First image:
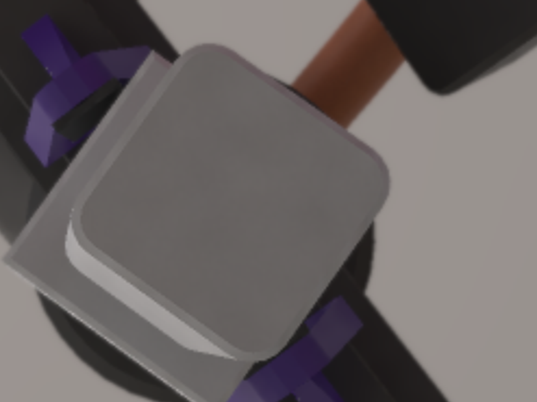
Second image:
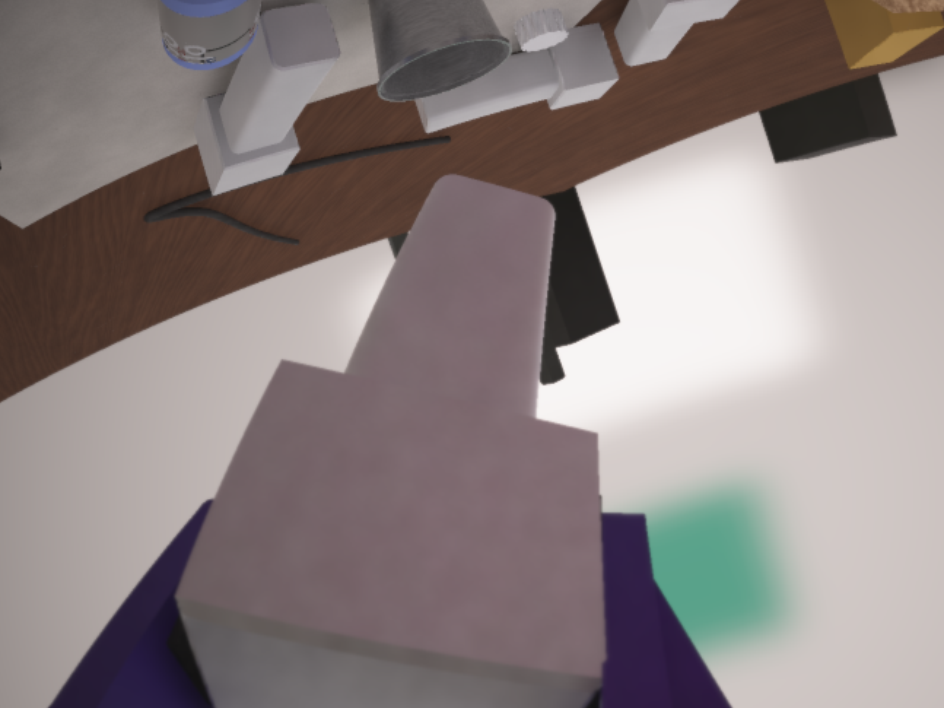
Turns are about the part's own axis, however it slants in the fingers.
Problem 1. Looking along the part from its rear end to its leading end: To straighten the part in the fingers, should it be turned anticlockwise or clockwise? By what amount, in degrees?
Anticlockwise, 17.4 deg

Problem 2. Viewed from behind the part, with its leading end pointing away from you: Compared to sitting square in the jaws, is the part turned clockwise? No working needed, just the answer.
Yes

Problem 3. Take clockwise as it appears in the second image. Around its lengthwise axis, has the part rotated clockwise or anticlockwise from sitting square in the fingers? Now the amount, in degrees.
Clockwise, 17.4 deg

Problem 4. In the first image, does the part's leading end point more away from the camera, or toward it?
Toward
